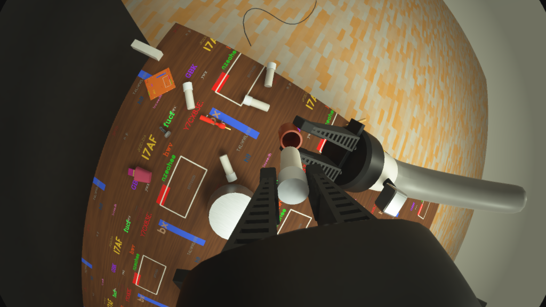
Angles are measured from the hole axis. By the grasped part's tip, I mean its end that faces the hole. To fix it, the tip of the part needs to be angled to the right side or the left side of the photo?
It needs to be angled to the left side.
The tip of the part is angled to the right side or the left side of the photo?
It is angled to the right side.
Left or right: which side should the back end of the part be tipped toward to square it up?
Right
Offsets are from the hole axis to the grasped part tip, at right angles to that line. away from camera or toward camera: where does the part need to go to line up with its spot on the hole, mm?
toward camera, 4.3 mm
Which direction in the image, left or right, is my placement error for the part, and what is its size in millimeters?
Left, 4.5 mm
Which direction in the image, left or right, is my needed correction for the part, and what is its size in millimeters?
Right, 4.5 mm
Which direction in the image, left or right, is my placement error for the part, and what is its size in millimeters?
Left, 4.5 mm
